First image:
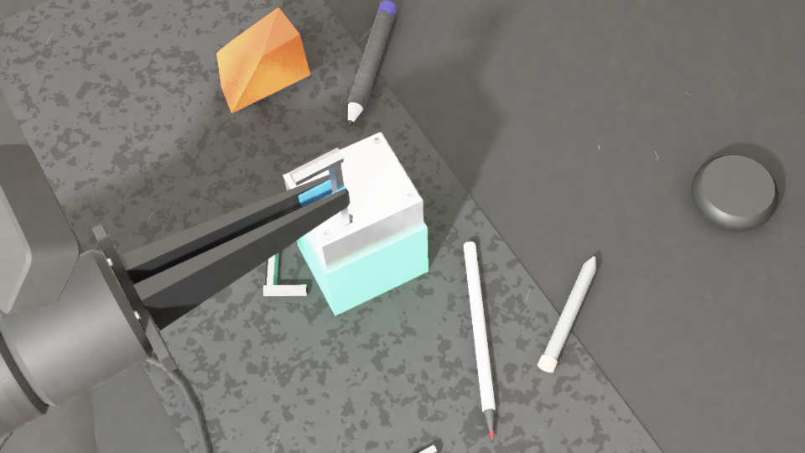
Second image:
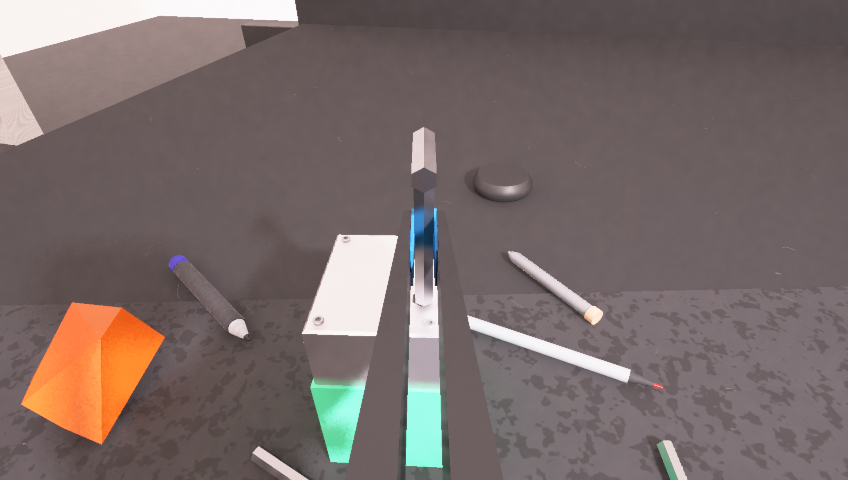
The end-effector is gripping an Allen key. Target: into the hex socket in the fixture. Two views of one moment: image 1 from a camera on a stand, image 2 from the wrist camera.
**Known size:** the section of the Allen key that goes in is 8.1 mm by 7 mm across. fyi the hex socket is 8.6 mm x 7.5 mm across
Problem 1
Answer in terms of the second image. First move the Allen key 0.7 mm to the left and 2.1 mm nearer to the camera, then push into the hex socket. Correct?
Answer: No. That move goes the wrong way. Twist the Allen key 4° clockwise, as seen from its top. Move the Allen key 0.7 mm to the left and 2.1 mm further from the camera. Then slide it straight in.
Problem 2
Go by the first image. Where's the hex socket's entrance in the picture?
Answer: (346, 218)
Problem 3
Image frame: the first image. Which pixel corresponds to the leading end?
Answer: (343, 220)
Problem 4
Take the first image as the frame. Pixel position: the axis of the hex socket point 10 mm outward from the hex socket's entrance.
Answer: (344, 210)
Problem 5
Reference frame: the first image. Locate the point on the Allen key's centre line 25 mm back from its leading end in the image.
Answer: (340, 199)
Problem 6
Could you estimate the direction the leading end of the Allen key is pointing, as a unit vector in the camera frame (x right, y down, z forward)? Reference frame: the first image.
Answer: [0.02, 0.46, 0.89]
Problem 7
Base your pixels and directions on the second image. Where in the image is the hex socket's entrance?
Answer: (422, 298)
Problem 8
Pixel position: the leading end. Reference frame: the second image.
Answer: (424, 300)
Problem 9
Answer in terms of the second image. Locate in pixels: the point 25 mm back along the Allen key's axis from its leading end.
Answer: (424, 251)
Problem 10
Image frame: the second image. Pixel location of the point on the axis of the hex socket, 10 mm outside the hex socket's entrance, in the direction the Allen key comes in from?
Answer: (421, 280)
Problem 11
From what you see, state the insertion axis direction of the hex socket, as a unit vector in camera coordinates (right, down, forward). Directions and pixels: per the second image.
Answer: [0.02, 0.81, 0.59]
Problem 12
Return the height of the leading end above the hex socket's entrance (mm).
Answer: 1.2
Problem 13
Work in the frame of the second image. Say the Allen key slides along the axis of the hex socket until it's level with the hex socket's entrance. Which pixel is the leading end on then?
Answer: (424, 302)
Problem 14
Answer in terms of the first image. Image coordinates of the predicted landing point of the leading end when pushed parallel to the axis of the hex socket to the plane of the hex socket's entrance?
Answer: (343, 221)
